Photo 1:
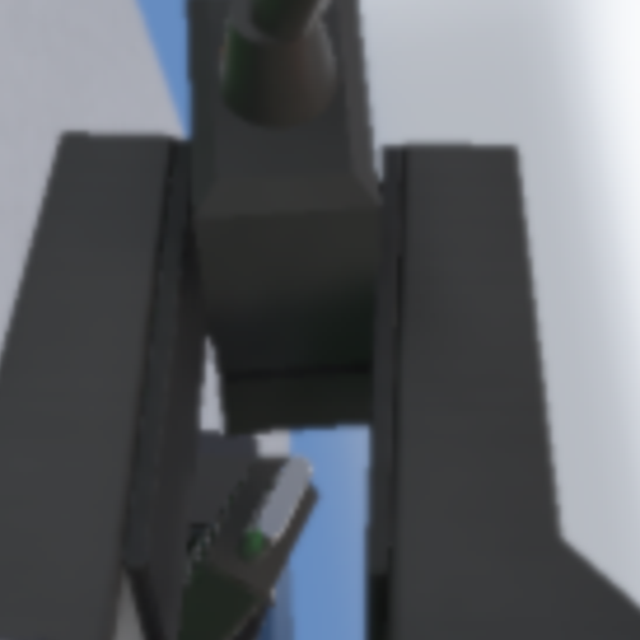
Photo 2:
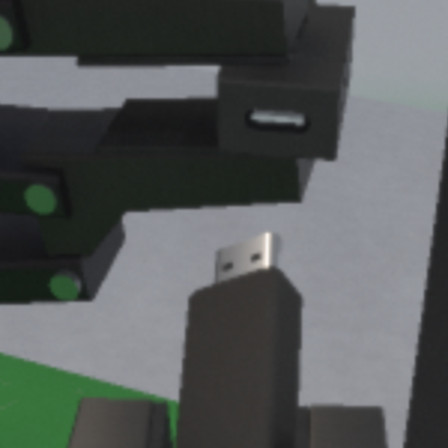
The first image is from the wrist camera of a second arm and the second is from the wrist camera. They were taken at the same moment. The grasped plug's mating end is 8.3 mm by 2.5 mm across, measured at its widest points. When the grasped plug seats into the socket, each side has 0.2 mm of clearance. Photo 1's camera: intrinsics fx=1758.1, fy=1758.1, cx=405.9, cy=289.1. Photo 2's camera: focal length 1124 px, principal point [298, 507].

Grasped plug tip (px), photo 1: [285, 496]
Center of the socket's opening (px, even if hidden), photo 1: [293, 331]
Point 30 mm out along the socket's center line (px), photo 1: [303, 507]
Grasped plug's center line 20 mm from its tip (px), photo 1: [229, 570]
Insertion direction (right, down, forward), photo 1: [0.03, -0.52, -0.86]
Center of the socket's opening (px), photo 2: [277, 121]
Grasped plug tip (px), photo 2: [249, 246]
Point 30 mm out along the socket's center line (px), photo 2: [244, 245]
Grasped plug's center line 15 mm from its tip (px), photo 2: [241, 353]
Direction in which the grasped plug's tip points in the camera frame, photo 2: [0.03, -0.88, 0.47]
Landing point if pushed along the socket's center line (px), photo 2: [278, 132]
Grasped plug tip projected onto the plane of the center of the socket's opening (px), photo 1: [272, 330]
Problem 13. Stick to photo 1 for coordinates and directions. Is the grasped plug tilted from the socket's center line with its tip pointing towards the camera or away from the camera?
Towards
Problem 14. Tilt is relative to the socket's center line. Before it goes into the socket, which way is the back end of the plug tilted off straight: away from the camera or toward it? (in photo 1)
The back end is tilted 5° away from the camera.
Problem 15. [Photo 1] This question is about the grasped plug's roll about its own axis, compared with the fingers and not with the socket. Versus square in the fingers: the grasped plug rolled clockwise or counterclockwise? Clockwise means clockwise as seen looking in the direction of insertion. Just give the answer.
Counterclockwise
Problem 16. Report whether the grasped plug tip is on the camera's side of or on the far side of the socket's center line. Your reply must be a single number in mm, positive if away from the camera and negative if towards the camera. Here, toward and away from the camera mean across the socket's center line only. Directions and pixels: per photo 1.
0.2
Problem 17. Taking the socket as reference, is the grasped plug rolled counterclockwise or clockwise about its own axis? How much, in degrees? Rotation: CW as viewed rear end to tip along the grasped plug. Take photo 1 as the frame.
28° counterclockwise
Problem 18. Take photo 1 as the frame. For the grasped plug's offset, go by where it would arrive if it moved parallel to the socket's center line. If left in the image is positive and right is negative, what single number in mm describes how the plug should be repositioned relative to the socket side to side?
-1.5 mm
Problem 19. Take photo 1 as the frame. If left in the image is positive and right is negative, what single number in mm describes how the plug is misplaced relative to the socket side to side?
+1.5 mm
